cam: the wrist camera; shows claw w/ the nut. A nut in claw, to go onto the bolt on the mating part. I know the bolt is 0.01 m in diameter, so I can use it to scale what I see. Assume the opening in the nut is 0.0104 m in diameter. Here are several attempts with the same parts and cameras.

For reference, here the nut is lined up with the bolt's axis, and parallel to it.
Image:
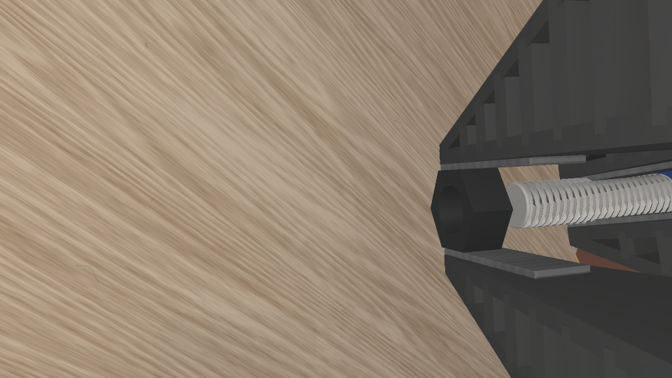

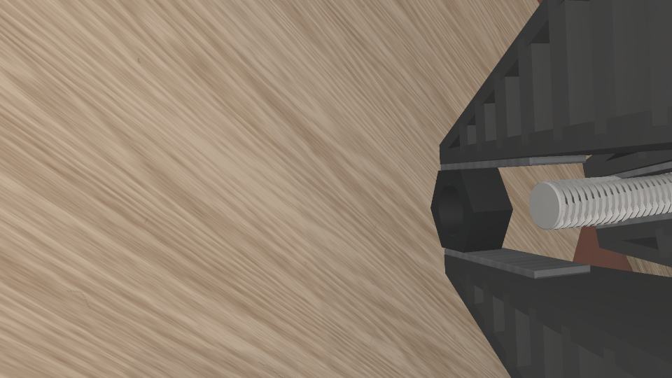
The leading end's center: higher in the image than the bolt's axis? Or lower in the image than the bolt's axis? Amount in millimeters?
higher, 0.6 mm
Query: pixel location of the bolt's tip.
[543, 205]
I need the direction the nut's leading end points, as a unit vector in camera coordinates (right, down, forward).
[0.96, -0.05, 0.26]

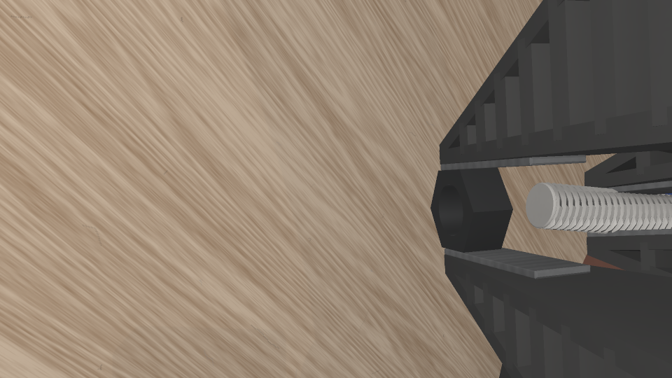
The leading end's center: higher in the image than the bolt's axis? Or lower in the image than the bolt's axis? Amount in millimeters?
lower, 1.3 mm
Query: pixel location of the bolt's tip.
[539, 205]
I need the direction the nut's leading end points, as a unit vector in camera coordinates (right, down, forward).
[0.96, -0.05, 0.26]
